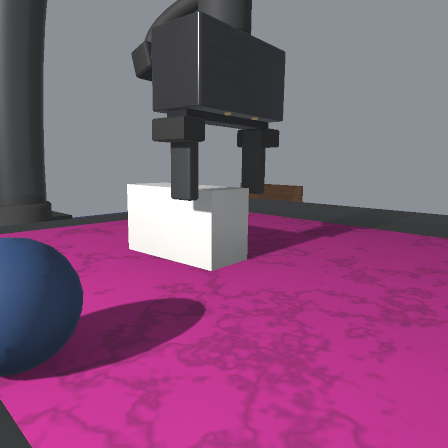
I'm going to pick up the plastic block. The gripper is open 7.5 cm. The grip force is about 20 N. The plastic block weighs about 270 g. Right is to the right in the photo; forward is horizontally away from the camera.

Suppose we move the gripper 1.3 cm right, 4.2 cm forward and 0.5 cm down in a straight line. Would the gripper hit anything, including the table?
Yes.
